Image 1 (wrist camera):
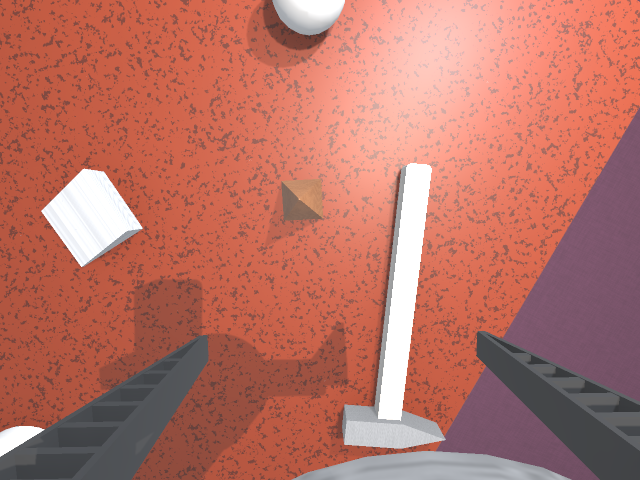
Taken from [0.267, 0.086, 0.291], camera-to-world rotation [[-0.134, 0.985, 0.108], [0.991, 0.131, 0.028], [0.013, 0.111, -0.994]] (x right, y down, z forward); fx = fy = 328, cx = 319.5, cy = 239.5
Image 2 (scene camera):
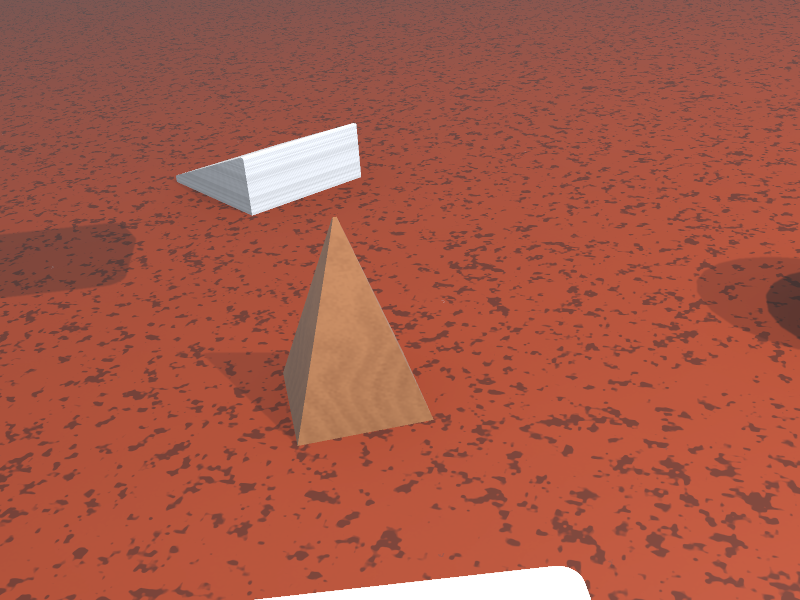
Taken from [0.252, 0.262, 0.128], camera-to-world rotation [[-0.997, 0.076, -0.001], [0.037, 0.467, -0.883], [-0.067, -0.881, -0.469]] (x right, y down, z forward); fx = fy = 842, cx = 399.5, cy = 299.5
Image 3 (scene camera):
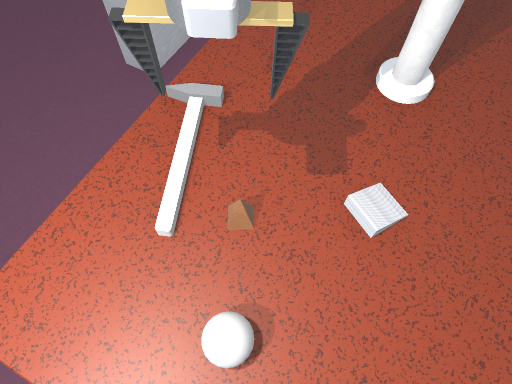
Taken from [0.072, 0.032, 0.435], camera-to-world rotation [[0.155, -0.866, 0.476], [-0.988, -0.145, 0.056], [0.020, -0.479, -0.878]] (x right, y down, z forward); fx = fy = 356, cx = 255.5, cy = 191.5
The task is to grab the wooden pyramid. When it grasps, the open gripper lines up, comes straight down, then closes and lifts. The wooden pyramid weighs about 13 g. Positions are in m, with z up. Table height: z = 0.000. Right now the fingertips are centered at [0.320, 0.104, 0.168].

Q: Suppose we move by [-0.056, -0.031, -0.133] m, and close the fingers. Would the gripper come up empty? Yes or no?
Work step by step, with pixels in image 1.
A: Open fingertips: [231, 198] and [367, 196]
Their height above the table: 0.035 m
Way in: clear.
The fingers overlap it by 0.016 m from their tips.
Width at the pads: 0.011 m
Once gripped, the pads press on it about 20° from head-on.
Weight: about 13 g
Center of mass: [301, 199], 0.001 m horizontally from the middle of where it's gripped
The pads can hold that.
Answer: No
